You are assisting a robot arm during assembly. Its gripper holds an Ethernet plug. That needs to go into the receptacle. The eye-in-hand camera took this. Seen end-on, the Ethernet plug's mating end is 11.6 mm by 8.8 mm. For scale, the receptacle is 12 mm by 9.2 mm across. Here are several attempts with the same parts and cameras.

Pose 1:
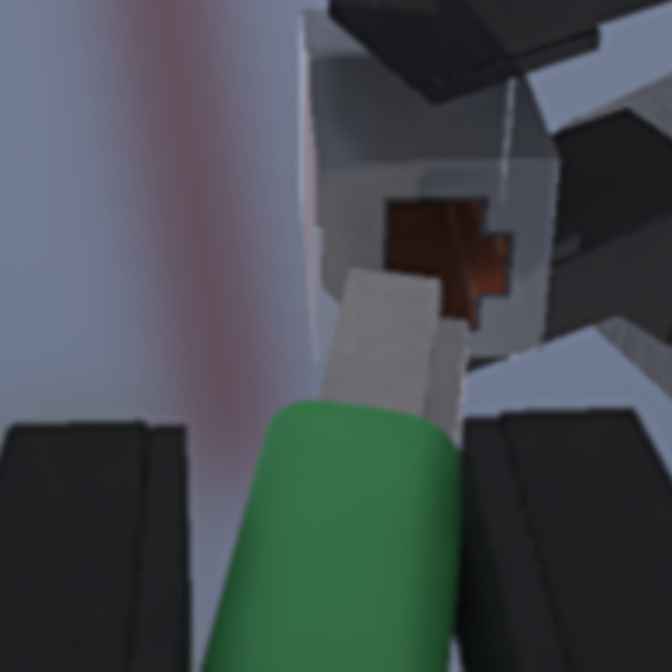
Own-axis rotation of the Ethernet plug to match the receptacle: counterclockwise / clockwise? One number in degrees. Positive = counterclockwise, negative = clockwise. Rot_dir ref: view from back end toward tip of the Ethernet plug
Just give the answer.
0
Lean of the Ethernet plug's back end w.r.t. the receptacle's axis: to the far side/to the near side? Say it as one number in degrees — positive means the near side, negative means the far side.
3
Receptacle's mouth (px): [433, 266]
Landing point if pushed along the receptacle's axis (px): [385, 292]
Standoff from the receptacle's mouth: 4.7 mm

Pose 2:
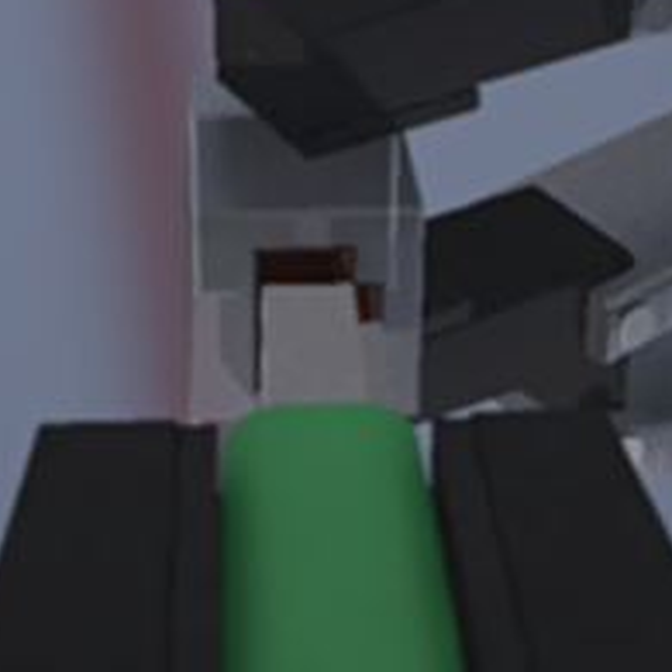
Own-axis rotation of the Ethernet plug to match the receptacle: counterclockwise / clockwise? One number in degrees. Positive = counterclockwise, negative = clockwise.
0
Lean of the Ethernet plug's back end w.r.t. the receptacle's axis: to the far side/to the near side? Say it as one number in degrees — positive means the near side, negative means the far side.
0
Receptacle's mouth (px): [304, 319]
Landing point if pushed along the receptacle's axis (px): [304, 319]
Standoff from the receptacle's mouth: 3.7 mm

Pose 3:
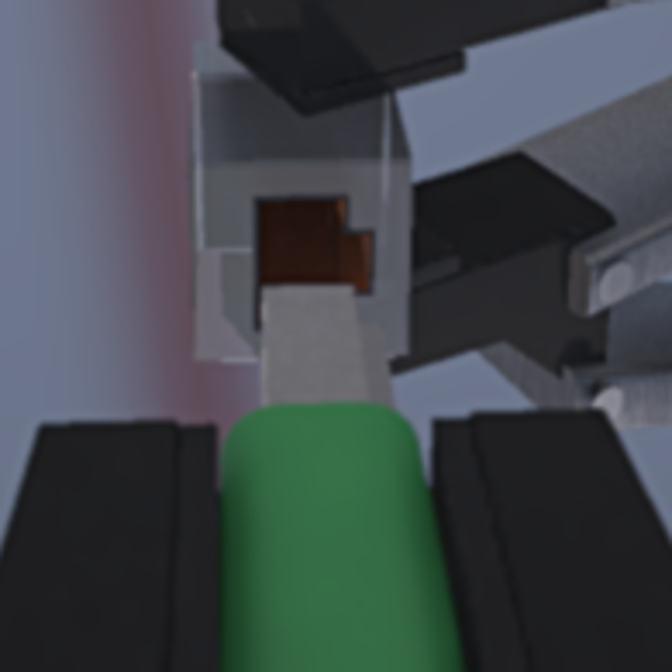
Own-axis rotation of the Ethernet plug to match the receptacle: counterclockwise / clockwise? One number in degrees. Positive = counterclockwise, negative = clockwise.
0
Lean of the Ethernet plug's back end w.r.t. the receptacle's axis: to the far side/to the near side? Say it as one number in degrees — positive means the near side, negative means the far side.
0
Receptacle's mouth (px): [301, 264]
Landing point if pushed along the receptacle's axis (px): [299, 263]
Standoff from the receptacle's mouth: 11.1 mm

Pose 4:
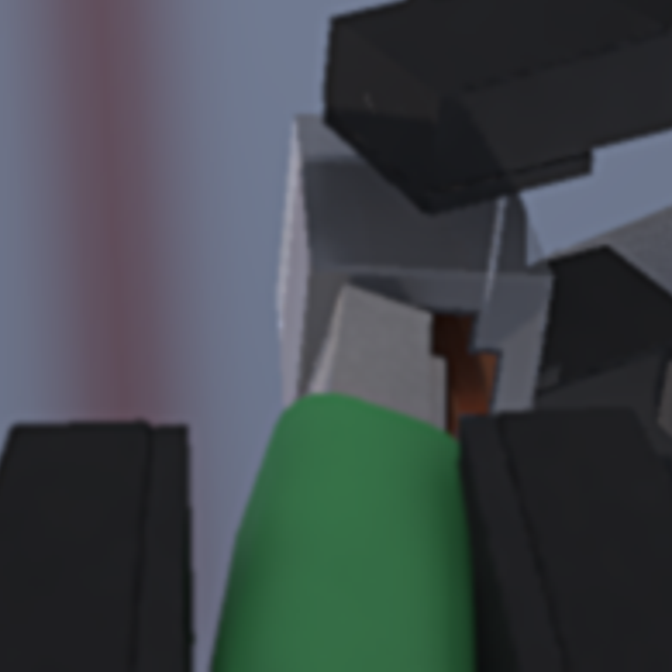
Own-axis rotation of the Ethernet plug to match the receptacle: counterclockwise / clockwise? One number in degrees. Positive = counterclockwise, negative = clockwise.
12
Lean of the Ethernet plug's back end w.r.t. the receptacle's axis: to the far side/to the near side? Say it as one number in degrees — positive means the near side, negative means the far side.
4
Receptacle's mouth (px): [418, 380]
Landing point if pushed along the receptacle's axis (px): [362, 355]
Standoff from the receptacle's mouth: 0.7 mm

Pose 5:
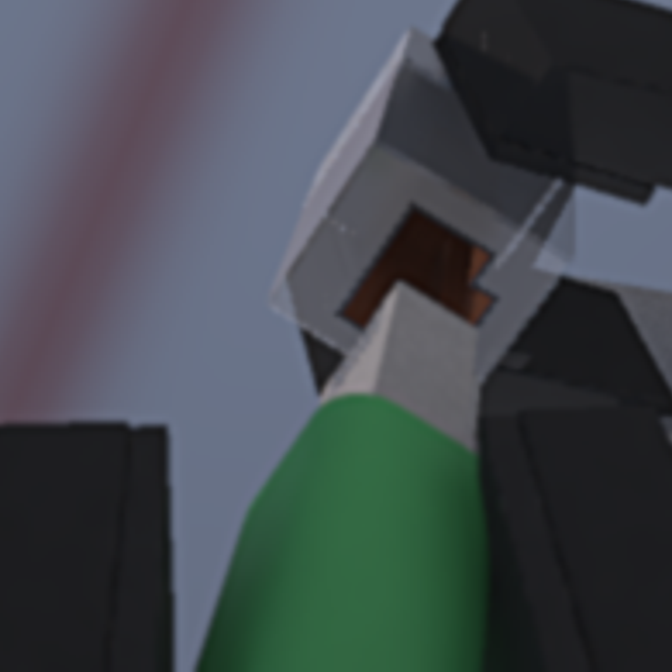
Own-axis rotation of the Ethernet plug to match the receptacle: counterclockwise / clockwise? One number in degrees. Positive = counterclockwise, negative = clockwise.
0
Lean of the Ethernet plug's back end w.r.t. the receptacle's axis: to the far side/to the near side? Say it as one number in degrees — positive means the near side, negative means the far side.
0
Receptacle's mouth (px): [414, 285]
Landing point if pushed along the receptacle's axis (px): [415, 284]
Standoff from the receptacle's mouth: 9.6 mm

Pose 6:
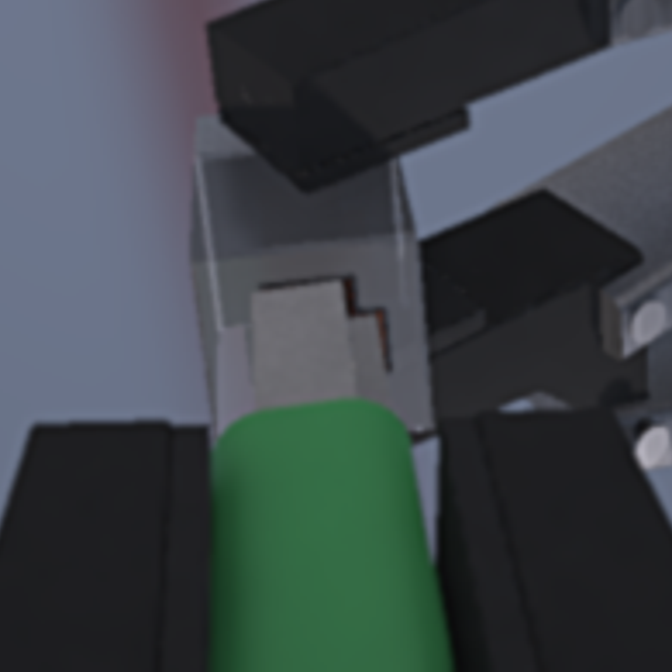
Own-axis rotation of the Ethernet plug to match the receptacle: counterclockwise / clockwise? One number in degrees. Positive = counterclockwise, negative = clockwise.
-2
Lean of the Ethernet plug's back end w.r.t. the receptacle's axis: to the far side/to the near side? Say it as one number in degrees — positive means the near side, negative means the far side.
0
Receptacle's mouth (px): [314, 347]
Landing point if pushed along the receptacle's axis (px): [301, 290]
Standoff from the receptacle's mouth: 7.5 mm

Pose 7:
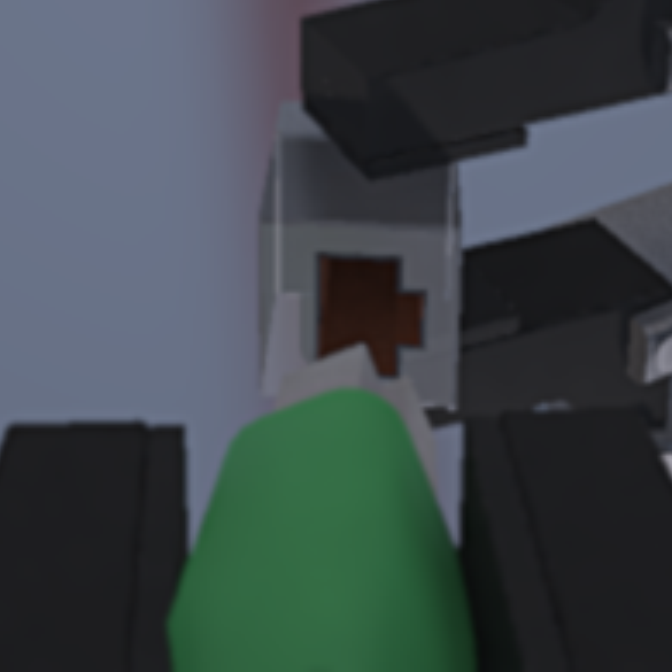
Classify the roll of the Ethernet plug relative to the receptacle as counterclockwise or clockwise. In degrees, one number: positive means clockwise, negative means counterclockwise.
-24
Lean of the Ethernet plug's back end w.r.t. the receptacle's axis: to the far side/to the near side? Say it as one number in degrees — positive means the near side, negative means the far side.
18
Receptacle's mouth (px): [358, 316]
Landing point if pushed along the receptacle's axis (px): [362, 269]
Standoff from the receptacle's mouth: 21.0 mm

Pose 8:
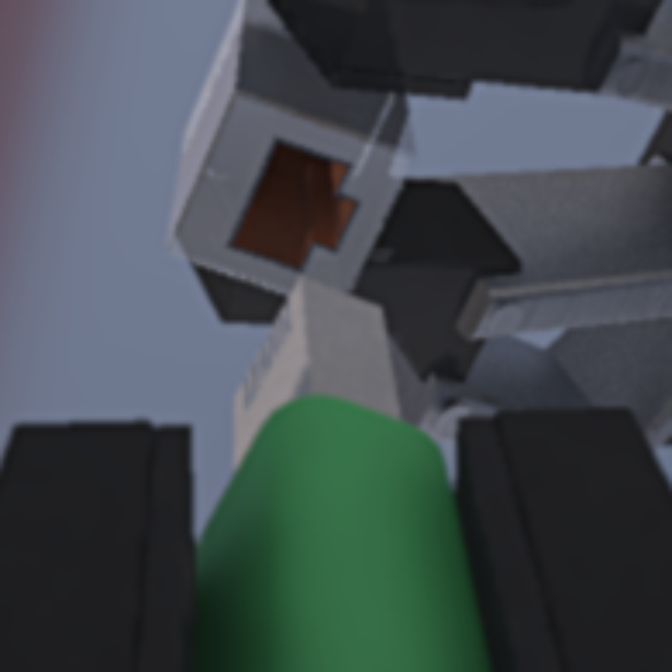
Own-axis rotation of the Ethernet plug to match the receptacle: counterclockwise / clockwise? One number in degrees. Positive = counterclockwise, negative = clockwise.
4
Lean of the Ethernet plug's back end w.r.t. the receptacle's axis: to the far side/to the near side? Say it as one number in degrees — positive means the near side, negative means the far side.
1
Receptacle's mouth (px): [288, 206]
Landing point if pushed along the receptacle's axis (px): [306, 164]
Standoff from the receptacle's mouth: 26.3 mm
